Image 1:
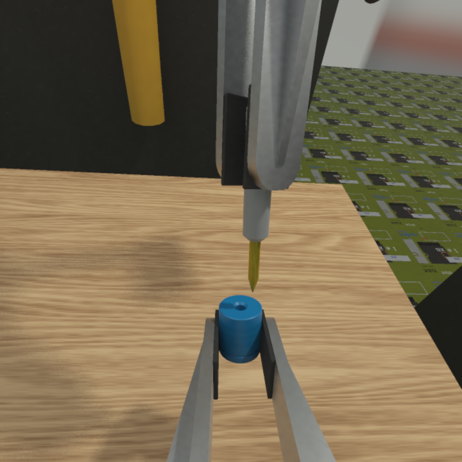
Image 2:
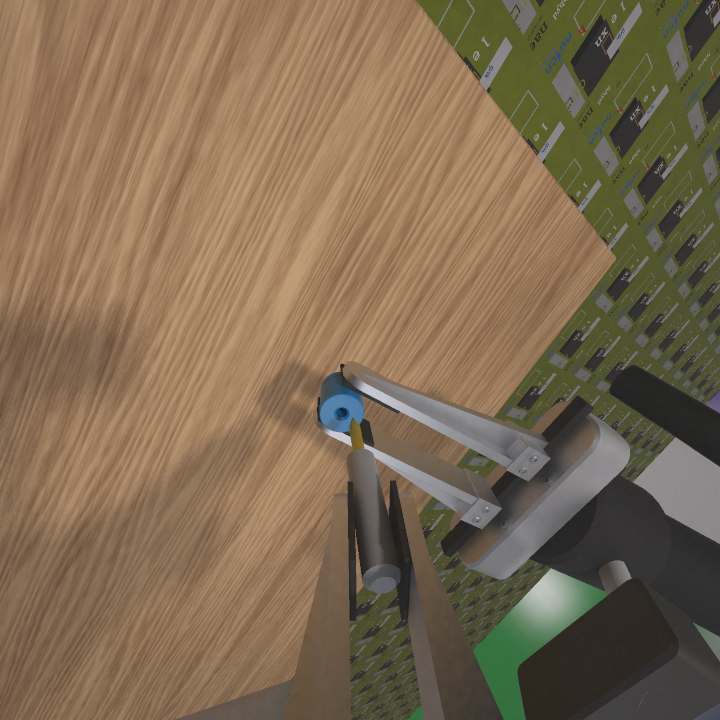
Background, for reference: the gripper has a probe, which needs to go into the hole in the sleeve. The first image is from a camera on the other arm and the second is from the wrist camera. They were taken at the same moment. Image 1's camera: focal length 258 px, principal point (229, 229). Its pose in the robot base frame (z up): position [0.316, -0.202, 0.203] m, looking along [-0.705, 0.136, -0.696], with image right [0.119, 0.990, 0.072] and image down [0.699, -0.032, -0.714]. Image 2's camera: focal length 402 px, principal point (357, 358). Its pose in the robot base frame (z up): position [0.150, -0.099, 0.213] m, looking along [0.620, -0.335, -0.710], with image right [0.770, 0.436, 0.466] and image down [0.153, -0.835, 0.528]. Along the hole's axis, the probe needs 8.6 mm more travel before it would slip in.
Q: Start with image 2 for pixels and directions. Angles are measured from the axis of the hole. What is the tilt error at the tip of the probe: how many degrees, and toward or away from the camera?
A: 2° toward the camera

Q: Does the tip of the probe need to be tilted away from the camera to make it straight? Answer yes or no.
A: yes

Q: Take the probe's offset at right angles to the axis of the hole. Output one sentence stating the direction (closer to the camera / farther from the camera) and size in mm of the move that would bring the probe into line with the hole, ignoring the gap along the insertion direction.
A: Move it 3 mm farther from the camera.

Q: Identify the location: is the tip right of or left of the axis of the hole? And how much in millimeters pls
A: right, 5 mm

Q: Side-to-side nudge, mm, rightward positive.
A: -5 mm

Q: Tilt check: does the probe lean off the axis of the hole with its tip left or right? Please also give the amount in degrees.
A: left, 3 degrees

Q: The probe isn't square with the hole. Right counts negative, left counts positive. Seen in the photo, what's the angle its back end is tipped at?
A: -3°

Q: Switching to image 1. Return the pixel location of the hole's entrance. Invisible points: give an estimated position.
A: (240, 306)

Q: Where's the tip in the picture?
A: (252, 291)

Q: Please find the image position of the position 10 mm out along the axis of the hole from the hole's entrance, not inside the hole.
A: (240, 286)

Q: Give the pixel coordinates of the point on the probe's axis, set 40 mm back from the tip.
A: (257, 202)

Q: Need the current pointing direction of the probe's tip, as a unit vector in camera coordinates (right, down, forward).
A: [-0.01, 0.93, 0.35]

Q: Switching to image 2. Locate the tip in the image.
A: (352, 418)

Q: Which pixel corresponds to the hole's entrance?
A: (341, 414)

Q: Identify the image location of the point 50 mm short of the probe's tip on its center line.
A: (369, 509)

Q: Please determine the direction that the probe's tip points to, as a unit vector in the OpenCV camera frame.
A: [-0.11, -0.43, 0.90]

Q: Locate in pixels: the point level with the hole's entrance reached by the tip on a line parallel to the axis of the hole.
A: (351, 407)

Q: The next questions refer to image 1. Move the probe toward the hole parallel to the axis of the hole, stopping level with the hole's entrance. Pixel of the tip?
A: (252, 308)

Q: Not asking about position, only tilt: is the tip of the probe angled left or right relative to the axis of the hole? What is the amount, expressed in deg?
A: 0 degrees
